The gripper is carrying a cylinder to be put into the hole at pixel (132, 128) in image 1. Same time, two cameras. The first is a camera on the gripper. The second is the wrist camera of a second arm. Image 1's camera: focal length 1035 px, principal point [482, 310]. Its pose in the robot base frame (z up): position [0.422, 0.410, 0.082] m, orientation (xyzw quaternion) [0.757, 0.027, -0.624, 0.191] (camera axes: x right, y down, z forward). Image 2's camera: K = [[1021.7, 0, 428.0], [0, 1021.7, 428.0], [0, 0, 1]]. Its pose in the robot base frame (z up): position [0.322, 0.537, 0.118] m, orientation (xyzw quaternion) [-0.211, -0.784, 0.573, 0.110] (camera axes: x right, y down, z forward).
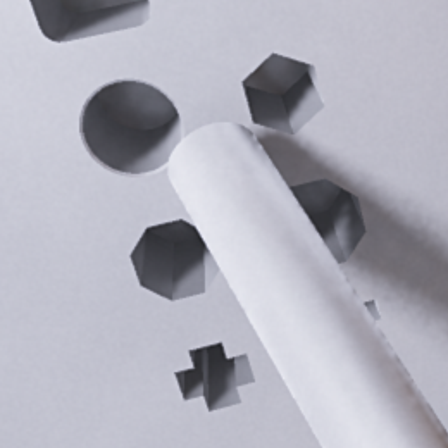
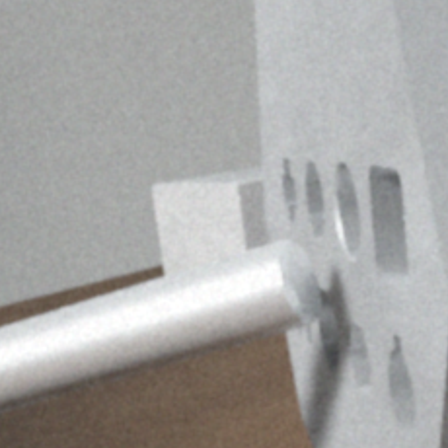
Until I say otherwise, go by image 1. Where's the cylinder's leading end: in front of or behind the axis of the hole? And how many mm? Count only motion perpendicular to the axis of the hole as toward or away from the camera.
behind, 1 mm
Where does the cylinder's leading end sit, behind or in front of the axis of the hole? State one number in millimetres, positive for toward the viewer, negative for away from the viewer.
-1
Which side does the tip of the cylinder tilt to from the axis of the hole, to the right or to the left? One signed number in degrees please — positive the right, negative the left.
-23
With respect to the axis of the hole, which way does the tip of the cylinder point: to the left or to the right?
left
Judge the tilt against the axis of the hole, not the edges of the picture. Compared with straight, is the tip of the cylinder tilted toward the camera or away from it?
The tip is tilted 24° toward the camera.
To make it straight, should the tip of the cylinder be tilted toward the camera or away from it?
The tip should be tilted 24° away from the camera.
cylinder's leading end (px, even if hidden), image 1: [210, 155]
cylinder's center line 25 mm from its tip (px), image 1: [285, 277]
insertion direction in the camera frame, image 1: [-0.25, -0.41, 0.88]
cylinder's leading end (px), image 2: [304, 280]
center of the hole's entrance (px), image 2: [346, 212]
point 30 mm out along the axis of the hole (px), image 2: [135, 234]
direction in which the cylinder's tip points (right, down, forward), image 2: [0.93, -0.23, -0.28]
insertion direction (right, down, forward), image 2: [0.94, -0.16, 0.28]
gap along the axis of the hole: 6 mm
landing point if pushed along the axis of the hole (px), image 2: [345, 275]
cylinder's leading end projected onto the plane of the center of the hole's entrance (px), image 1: [210, 143]
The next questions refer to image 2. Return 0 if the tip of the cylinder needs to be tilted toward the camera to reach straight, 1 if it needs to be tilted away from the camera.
1
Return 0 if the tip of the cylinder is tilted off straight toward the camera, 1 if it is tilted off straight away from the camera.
0
